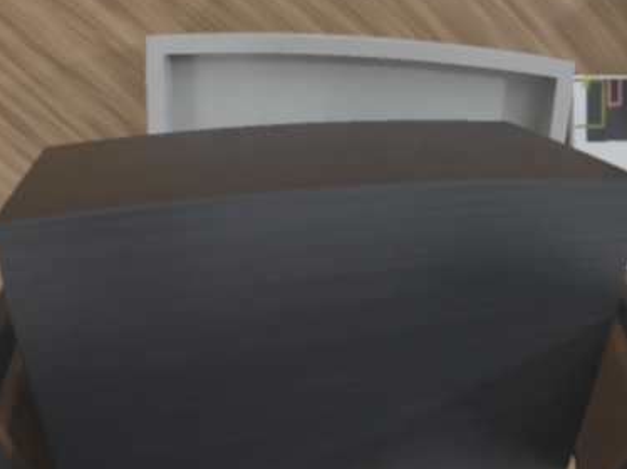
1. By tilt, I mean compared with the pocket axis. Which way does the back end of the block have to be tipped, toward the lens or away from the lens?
Toward the lens
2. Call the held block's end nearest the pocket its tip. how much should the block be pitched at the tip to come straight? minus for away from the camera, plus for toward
-2.9°
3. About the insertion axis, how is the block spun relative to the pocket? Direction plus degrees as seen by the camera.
CCW 2.0°
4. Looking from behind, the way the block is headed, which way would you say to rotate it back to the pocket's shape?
Clockwise.
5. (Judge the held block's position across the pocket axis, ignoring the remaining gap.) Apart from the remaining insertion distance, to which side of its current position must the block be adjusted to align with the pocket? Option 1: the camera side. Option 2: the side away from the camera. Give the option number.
1
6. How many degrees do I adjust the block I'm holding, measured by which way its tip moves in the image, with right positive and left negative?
14.6°
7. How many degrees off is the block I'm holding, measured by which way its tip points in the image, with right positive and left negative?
-14.6°
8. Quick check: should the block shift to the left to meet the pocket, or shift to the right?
It should shift to the right.
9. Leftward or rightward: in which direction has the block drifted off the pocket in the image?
Leftward
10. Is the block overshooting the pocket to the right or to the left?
left
